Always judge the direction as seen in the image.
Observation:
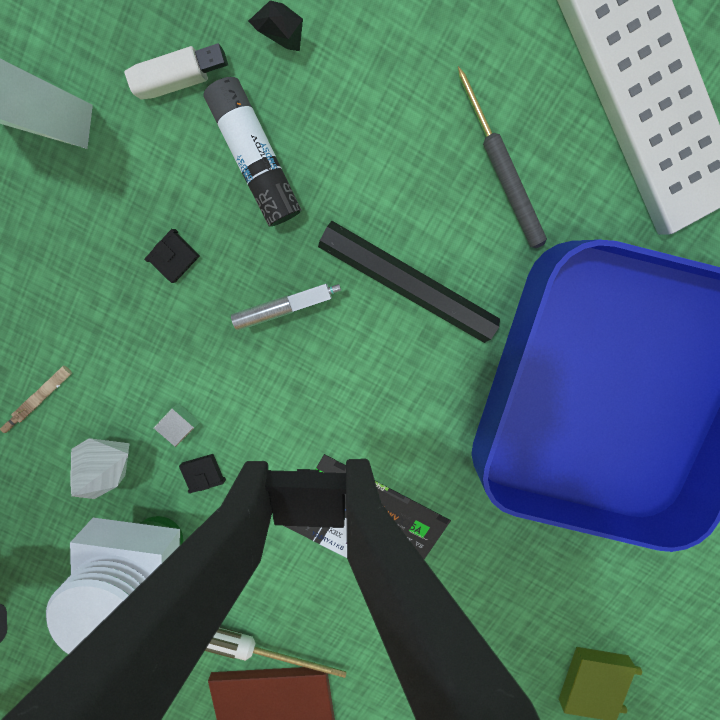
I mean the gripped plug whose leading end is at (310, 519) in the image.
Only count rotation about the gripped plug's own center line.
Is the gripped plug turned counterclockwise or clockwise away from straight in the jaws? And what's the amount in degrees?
Clockwise, 4 degrees

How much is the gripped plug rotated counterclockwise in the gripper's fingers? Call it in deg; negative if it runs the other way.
-4
